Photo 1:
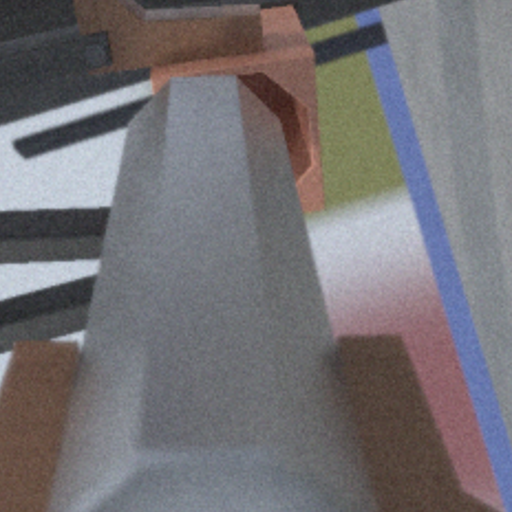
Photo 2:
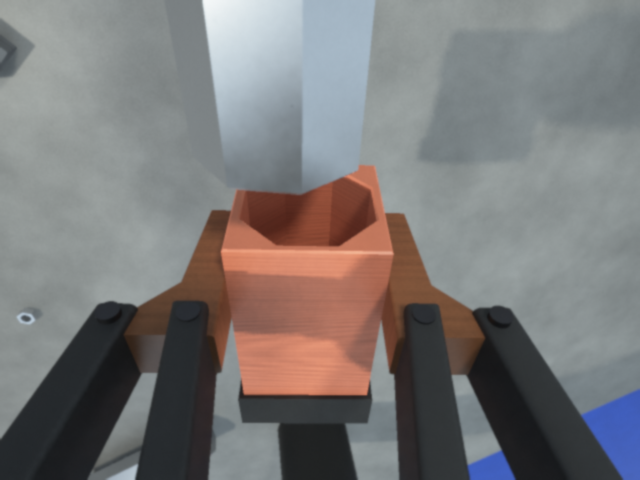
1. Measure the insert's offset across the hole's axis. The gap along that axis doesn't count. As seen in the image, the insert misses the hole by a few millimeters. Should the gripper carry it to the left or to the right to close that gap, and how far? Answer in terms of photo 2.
To the right, 5.8 mm
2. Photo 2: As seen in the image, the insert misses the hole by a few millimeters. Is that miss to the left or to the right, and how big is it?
To the left, 5.8 mm
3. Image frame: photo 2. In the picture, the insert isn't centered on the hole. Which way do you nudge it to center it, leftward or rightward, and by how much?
Rightward, 5.8 mm
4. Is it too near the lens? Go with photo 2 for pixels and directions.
Yes
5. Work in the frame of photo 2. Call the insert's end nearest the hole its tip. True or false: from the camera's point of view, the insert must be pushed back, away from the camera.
True
